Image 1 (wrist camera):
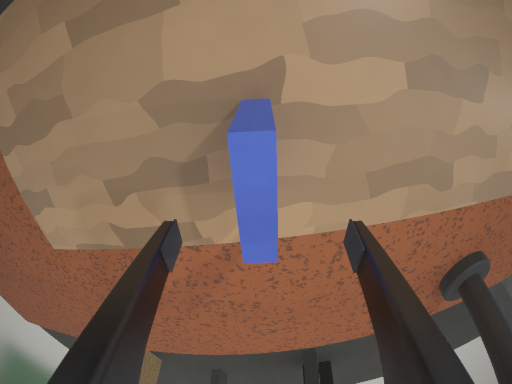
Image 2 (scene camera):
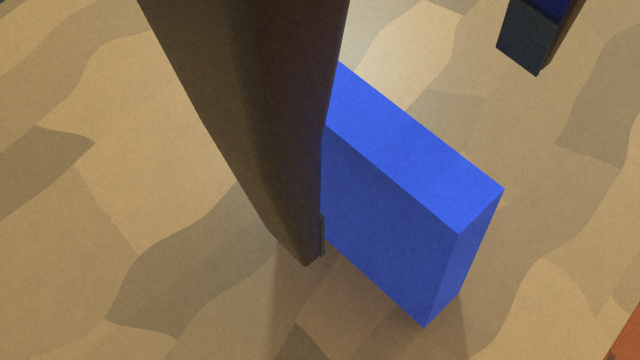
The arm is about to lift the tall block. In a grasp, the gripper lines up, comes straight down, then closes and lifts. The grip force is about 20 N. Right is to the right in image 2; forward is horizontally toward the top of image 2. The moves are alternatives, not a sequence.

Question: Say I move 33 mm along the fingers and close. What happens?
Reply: It's held firmly, and lifts cleanly.

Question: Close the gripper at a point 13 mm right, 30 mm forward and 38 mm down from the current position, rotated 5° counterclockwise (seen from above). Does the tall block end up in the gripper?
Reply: No.

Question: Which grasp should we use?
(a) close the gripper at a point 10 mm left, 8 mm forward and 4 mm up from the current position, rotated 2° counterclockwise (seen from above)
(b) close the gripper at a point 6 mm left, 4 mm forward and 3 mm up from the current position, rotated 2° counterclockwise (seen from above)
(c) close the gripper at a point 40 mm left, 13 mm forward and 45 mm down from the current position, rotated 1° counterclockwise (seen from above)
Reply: (c)

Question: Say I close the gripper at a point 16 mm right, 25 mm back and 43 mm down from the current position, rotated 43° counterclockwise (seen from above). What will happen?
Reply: It slips out as the fingers close.

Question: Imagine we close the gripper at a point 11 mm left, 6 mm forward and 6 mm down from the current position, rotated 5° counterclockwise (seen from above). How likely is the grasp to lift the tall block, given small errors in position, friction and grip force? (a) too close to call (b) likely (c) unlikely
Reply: a
